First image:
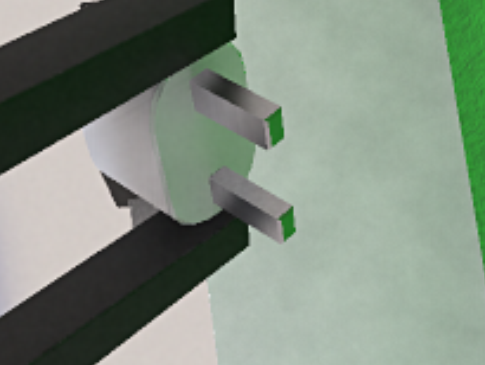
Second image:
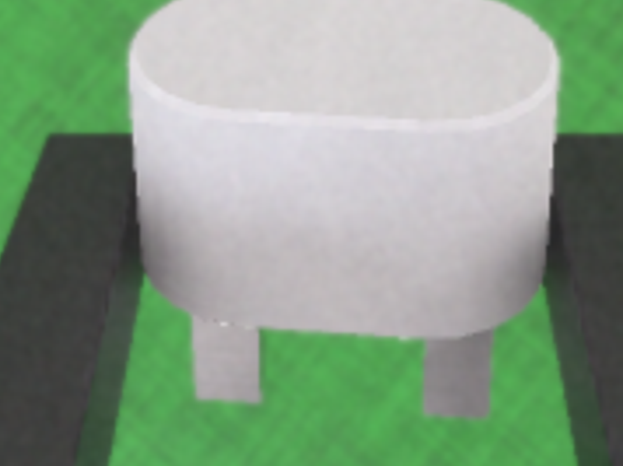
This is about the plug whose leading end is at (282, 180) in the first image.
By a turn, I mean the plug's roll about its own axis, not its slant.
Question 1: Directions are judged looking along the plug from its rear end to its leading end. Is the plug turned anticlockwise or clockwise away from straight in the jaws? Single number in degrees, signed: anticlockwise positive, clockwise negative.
-6

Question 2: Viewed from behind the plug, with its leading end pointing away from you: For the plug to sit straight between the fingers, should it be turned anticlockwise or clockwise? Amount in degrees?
Anticlockwise, 6°

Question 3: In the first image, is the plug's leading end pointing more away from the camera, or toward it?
Toward
